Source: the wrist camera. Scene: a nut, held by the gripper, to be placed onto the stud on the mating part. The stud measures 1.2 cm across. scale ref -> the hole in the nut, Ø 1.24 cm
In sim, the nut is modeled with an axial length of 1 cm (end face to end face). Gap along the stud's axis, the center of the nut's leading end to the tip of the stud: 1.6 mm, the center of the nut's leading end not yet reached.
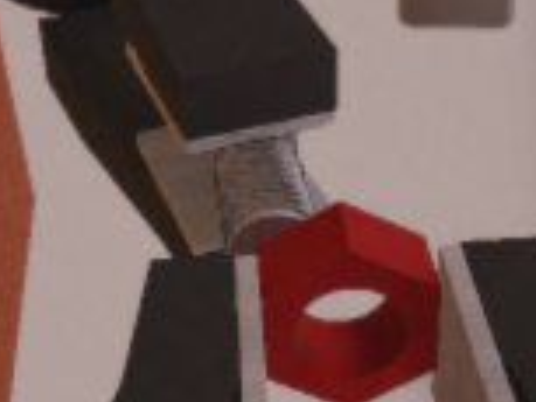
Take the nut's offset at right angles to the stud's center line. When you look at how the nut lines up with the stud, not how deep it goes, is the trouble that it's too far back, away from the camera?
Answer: Yes
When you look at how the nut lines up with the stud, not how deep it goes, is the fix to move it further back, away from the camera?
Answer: No
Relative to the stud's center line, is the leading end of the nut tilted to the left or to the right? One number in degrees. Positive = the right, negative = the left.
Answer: 4
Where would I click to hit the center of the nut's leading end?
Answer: [340, 278]
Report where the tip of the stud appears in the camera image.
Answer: [275, 255]
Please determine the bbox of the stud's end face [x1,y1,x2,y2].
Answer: [225, 212, 324, 296]
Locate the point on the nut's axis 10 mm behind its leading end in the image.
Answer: [350, 333]
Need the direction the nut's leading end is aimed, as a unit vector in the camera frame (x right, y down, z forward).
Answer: [0.00, -0.51, 0.86]
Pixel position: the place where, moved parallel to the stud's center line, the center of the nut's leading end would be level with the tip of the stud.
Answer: [338, 271]
